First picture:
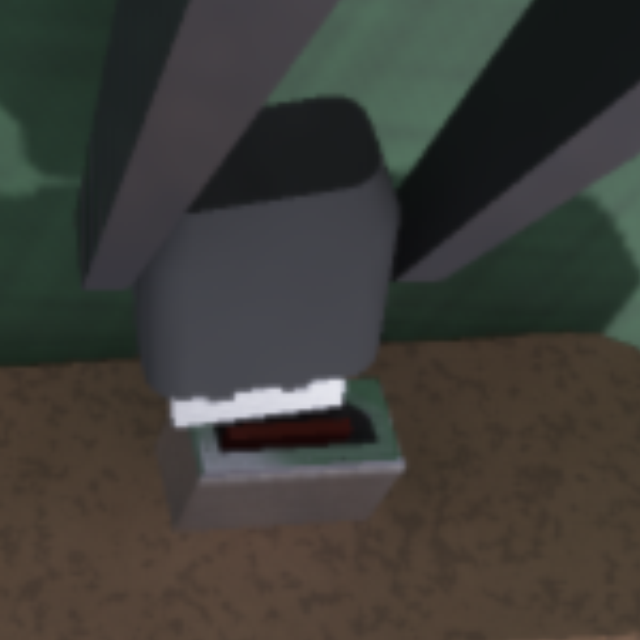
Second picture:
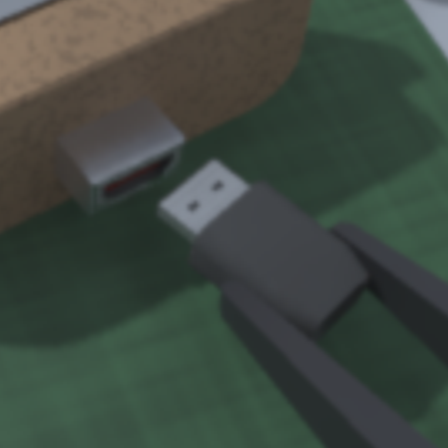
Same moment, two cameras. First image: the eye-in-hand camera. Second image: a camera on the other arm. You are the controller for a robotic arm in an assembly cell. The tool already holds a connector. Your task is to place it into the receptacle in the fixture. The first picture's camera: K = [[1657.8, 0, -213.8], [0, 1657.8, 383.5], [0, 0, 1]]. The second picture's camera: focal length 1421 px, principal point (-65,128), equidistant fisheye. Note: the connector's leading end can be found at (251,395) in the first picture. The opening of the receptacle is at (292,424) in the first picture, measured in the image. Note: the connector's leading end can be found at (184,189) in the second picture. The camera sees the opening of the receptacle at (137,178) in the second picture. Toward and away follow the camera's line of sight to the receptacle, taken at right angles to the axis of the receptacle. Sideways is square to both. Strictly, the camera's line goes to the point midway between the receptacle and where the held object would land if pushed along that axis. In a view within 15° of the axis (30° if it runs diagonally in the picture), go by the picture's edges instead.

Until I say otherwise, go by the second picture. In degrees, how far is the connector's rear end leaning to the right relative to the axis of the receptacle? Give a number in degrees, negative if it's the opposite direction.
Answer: +11.1

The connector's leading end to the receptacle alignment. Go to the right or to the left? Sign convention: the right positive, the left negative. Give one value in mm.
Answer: -4.8

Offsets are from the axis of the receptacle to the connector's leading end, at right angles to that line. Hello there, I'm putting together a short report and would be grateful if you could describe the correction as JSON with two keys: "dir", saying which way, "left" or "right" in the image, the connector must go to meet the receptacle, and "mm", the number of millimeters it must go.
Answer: {"dir": "left", "mm": 4.8}

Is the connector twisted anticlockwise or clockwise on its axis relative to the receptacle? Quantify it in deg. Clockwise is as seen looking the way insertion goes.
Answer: 2.3 deg clockwise

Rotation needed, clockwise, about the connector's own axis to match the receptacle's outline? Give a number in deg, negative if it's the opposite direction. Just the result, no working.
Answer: -2.3

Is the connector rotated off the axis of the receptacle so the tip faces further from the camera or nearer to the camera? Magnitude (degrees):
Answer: 7.2 deg nearer

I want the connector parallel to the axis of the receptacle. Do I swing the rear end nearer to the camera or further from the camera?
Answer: Nearer

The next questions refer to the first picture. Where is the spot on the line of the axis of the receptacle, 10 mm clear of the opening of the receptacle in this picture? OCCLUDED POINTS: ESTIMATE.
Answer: (325,366)

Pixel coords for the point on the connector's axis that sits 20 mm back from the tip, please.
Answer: (257,264)

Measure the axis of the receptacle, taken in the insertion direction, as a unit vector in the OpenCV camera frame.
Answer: [-0.02, 0.52, 0.86]

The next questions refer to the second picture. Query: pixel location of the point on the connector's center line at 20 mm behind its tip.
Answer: (275,261)

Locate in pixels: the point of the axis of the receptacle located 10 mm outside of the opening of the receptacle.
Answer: (171,219)

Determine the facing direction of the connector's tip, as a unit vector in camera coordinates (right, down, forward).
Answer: [-0.68, -0.57, 0.47]

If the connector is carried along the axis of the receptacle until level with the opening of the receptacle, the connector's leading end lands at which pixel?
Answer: (163,164)

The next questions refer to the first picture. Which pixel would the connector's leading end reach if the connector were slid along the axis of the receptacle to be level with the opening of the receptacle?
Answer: (234,430)
